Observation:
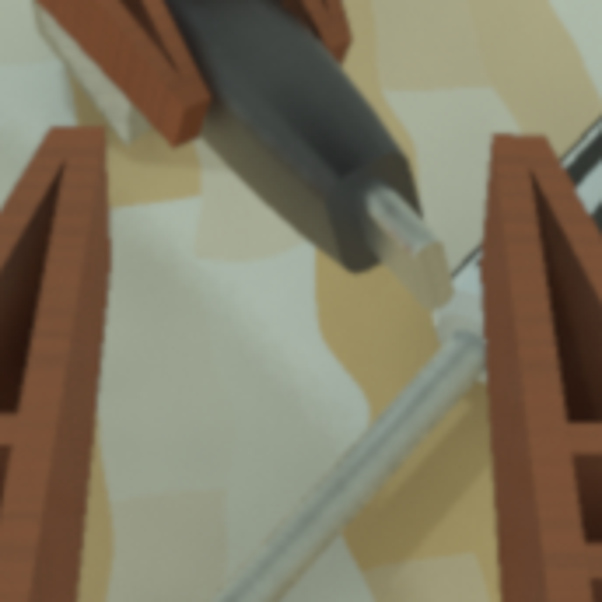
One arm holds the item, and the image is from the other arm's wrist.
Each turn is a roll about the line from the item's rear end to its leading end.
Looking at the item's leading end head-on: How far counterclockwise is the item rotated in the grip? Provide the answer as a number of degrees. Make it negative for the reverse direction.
7
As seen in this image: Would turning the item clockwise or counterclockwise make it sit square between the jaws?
Clockwise
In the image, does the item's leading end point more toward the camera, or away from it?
Toward
